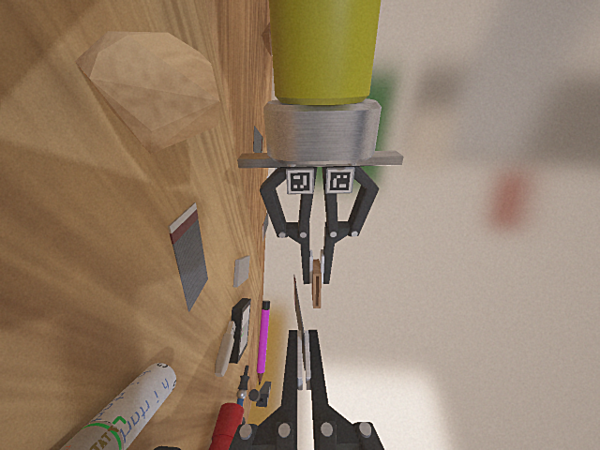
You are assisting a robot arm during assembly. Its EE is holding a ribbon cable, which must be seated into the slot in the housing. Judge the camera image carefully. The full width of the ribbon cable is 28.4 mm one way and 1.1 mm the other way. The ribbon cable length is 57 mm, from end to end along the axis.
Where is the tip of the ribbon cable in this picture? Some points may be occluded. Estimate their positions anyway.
x=294, y=288
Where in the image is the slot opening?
x=317, y=291
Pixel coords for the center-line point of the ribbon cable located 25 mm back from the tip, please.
x=298, y=312
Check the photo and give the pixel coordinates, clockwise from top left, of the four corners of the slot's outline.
x=315, y=276, x=318, y=276, x=318, y=306, x=315, y=306
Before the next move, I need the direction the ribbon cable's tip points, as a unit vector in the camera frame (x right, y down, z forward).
[-0.12, -0.43, 0.90]
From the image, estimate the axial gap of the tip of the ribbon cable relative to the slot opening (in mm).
1.5
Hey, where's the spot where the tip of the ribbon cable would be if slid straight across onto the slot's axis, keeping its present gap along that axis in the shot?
x=317, y=293
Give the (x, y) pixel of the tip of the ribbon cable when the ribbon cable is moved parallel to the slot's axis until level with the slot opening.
x=294, y=287
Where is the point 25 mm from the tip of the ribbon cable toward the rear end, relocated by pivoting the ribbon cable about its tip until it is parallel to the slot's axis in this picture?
x=293, y=311
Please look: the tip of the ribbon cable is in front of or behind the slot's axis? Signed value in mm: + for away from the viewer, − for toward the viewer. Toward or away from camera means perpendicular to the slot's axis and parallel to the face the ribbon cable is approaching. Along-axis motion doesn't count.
-5.2
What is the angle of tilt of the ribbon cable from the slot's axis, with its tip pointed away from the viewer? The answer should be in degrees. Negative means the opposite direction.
-4
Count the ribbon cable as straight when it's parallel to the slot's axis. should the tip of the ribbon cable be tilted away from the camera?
yes
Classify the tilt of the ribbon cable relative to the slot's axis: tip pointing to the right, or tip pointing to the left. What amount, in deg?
7° left
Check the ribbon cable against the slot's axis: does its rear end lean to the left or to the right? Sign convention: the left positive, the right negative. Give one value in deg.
-7
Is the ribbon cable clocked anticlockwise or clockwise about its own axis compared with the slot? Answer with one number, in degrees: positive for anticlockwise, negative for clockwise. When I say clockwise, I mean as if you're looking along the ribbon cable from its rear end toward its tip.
0
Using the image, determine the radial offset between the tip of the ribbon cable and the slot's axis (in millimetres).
18.7
